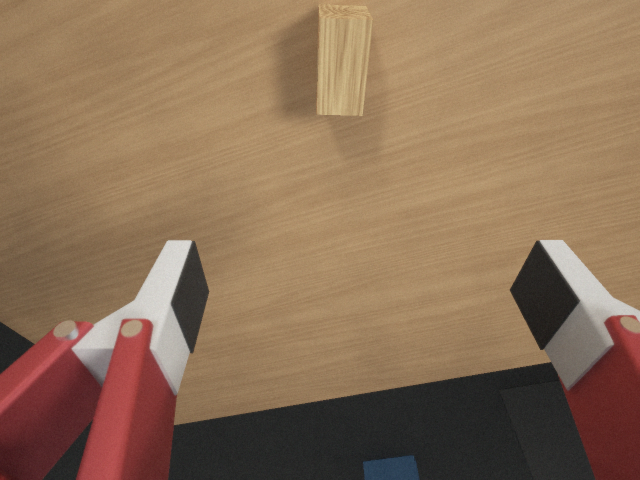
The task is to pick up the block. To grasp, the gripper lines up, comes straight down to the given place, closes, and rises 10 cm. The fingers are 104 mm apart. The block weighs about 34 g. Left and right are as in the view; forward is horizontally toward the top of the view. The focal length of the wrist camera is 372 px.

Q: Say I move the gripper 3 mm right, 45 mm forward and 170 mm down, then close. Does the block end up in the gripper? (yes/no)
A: yes

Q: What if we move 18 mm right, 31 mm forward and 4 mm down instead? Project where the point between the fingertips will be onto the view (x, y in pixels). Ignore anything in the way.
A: (435, 178)

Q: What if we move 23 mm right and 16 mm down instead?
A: (423, 234)
